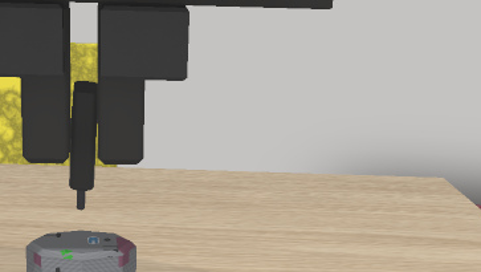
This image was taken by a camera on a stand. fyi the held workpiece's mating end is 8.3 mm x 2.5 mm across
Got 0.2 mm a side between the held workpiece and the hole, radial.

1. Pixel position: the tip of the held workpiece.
(80, 204)
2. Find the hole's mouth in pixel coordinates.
(93, 240)
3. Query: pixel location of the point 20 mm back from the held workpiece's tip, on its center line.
(83, 141)
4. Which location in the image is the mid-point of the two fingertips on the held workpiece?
(84, 155)
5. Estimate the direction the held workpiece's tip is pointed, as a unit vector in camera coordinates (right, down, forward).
[-0.09, 0.86, 0.51]
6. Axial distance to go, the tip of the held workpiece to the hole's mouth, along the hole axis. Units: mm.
12 mm
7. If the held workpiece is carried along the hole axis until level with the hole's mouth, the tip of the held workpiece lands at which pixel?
(81, 242)
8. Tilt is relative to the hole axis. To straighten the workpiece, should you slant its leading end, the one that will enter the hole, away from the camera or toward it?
toward
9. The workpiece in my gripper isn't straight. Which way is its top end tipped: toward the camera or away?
Toward the camera.
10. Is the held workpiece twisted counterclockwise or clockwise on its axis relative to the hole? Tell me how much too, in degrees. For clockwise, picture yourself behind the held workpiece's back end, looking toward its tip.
2° clockwise
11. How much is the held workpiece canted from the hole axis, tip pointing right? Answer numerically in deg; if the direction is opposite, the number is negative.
-3
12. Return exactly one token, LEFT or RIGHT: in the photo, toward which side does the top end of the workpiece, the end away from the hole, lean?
RIGHT
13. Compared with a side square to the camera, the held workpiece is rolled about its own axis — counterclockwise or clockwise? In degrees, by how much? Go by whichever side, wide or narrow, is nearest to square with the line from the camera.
1° clockwise
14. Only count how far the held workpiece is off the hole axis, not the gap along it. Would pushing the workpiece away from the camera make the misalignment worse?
No
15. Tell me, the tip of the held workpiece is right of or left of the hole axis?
left
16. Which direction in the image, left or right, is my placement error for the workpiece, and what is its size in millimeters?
Left, 4 mm
